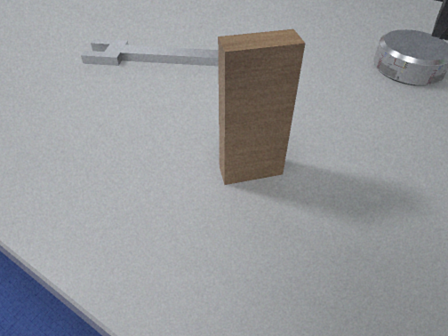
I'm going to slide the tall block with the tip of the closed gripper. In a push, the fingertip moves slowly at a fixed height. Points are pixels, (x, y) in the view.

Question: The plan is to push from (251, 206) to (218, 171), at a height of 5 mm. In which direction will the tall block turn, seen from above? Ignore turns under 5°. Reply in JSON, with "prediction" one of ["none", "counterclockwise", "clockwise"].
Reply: {"prediction": "clockwise"}
